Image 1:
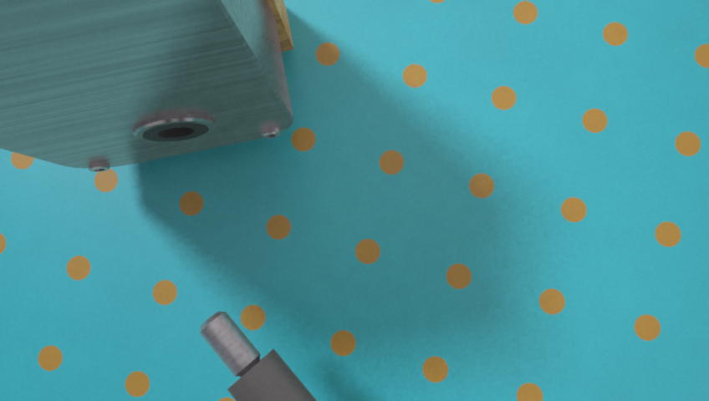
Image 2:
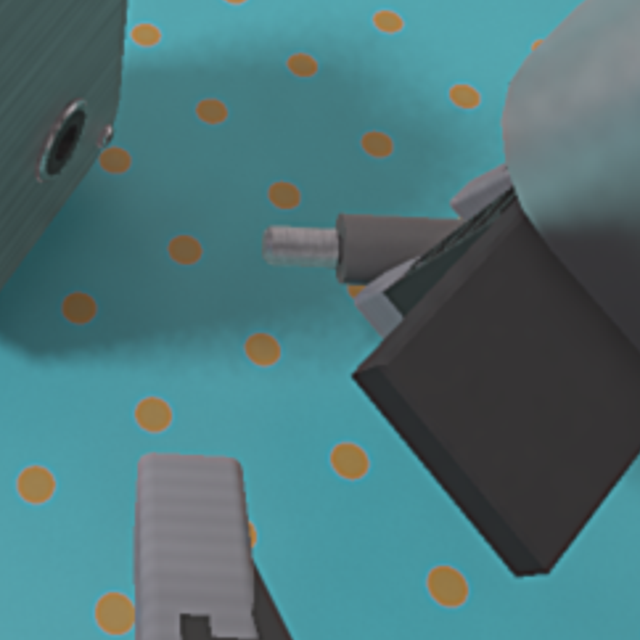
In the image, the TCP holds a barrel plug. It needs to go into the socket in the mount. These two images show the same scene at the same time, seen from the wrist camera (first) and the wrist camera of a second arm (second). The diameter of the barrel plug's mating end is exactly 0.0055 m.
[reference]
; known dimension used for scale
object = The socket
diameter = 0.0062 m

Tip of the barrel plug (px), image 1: (210, 318)
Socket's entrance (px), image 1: (176, 132)
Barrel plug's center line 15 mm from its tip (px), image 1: (265, 387)
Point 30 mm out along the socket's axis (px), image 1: (203, 300)
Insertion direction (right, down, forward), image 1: [-0.19, -0.98, 0.10]
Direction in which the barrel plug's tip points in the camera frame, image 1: [-0.66, -0.75, 0.10]
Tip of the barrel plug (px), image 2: (263, 245)
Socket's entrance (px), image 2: (66, 142)
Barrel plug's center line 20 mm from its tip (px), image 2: (403, 251)
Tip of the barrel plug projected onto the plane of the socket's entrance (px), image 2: (67, 141)
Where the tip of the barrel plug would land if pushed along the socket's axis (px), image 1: (180, 132)

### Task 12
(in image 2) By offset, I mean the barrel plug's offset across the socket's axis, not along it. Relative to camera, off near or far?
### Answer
Far

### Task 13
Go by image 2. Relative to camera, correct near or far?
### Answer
Near

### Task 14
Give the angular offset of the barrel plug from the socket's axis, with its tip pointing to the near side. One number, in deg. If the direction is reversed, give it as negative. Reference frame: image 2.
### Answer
17.6

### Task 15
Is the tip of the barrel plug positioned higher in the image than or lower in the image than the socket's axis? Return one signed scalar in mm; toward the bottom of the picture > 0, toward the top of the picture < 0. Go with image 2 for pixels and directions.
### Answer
0

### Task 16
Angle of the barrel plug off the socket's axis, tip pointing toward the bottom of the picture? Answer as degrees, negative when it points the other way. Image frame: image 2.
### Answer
24.8

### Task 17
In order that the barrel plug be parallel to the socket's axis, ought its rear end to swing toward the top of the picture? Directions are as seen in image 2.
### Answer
No
